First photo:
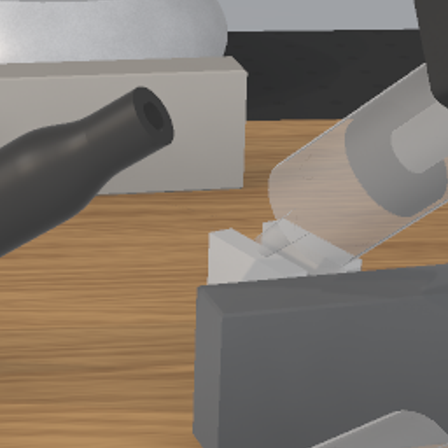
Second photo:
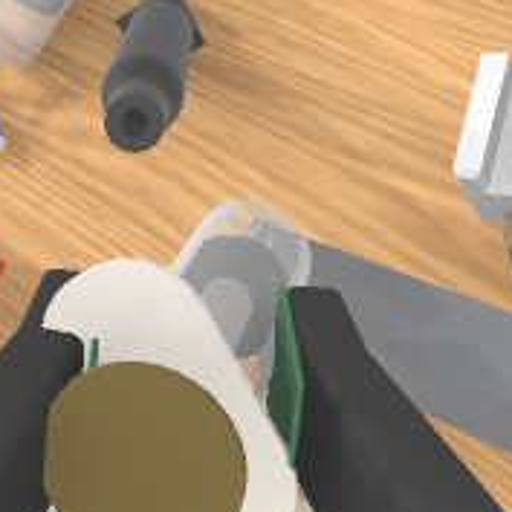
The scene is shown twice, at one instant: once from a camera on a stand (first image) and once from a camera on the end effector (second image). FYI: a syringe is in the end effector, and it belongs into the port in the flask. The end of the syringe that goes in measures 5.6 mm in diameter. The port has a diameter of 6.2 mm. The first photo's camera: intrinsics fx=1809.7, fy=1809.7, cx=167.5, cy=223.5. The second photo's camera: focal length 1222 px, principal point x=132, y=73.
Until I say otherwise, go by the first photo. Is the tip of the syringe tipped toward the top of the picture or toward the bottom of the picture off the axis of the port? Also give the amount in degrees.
Down, 6 degrees
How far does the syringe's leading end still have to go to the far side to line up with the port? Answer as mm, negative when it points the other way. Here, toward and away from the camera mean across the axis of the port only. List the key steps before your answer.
The first photo: tip at x=262, y=246, port at x=153, y=115
The second photo: tip at x=262, y=234, port at x=134, y=123
Let g be the gap along the axis, d the offset away from the first photo's camera, and s the offset downward in the first photo
s ≈ 32.1 mm
In the first photo it looks 5.9 mm out along the axis: 0.89 g + 0.45 d - 0.02 s = 5.9
In the second photo it looks 14.5 mm out along the axis: 0.25 g - 0.65 d + 0.72 s = 14.5
Solving: g = 0.5 mm, d = 13.5 mm
So: -13.5
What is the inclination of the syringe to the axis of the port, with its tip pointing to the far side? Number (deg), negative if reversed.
10
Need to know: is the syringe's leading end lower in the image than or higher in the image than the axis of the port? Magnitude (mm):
Lower, 32.1 mm
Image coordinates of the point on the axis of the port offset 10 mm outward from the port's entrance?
x=195, y=91
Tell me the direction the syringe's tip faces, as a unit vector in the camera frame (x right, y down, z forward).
[-0.65, 0.45, 0.61]
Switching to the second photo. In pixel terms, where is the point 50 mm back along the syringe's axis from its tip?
x=213, y=326
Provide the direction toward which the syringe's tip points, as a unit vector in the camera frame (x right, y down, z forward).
[0.26, -0.18, 0.95]
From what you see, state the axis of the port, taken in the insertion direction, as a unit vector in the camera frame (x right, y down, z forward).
[0.07, -0.20, 0.98]
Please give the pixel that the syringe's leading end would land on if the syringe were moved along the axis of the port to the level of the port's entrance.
x=262, y=233
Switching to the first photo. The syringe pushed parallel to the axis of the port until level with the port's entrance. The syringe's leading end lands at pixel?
x=260, y=247
